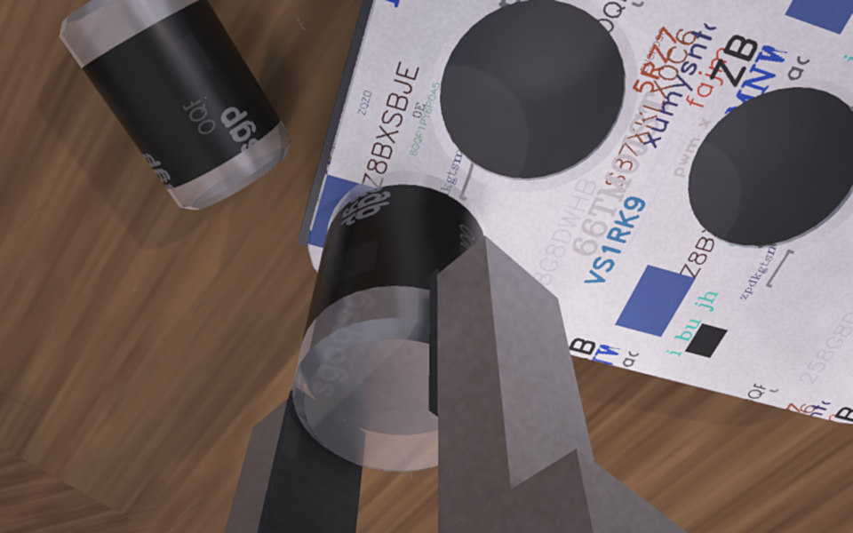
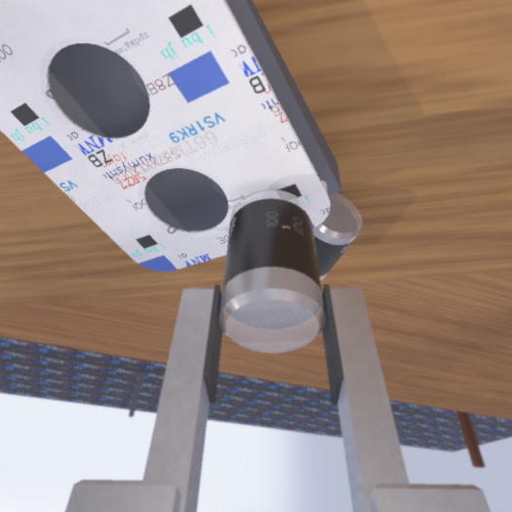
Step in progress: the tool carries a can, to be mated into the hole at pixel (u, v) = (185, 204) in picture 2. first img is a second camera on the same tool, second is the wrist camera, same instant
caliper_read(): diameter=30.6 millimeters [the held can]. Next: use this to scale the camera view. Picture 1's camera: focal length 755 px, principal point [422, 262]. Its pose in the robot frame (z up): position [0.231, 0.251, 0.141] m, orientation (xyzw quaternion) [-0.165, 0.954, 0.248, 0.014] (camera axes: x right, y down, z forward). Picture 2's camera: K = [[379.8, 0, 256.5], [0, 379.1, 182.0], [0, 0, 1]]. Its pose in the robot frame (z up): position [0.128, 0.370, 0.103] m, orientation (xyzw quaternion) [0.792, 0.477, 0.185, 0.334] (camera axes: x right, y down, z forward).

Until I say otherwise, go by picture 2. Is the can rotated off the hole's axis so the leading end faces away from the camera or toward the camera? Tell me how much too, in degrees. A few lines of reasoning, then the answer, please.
Leading end at [270, 217]
30 mm back along its center line: [271, 280]
If it were straight, that would be at [264, 281]
The difference has a component of 2.1 px toward the camera
At about 2.0 px/mm, that's 2.1 / 2.0 = 1.0 mm
Its rear end leans asin(1.0 / 30) = 2° that way, so its leading end points away from the camera
So: Away, 2°
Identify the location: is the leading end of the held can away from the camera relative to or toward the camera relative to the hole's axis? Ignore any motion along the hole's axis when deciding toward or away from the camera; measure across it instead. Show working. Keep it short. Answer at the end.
Picture 2: leading end at [270, 217], hole at [185, 204]
Picture 1: leading end at [406, 236], hole at [533, 97]
Let g be the gap along the axis, d the offset away from picture 2's camera, and s the offset to the right in picture 2
s ≈ 33.8 mm
In picture 2 it looks -5.6 mm out along the axis: 0.69 g + 0.71 d - 0.11 s = -5.6
In picture 1 it looks 13.1 mm out along the axis: 0.35 g - 0.93 d + 0.07 s = 13.1
Solving: g = 6.6 mm, d = -9.1 mm
So: Toward
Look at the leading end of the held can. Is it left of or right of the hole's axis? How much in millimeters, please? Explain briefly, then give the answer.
Leading end at [270, 217], hole at [185, 204]
Gap along the axis ≈ 6.7 mm
Pushed straight in, it lands at [271, 206]
Its miss has a component of 84.3 px right
Scale that way ≈ 2.49 px/mm
Offset = 84.3 / 2.49 = 33.9 mm
So: Right, 33.9 mm
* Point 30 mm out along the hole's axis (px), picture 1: [562, 160]
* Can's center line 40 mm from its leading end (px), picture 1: [398, 377]
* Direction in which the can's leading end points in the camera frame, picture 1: [0.01, -0.56, 0.83]
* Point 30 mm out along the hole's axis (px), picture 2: [164, 261]
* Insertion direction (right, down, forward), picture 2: [0.09, -0.61, 0.79]
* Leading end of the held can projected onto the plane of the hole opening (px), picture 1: [406, 220]
